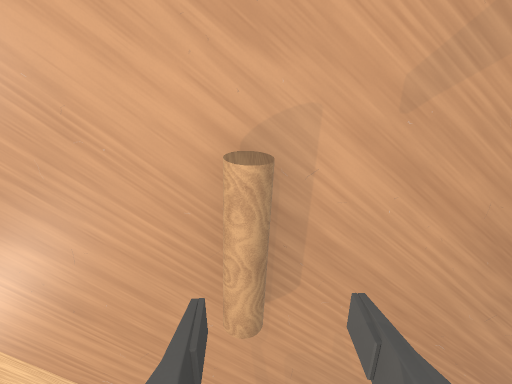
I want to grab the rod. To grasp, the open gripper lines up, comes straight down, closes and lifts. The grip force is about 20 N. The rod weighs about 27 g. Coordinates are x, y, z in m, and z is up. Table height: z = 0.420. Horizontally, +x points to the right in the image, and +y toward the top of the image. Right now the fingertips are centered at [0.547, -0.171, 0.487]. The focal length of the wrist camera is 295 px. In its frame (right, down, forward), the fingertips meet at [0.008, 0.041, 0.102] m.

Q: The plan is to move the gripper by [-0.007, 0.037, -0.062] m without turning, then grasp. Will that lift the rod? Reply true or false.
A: true

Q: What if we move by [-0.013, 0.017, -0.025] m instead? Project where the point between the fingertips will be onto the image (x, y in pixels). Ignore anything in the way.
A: [241, 232]

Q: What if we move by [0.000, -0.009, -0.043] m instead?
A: [268, 258]

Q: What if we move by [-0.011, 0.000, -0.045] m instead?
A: [246, 241]

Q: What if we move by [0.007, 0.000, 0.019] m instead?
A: [309, 362]

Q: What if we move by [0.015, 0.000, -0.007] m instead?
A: [315, 296]
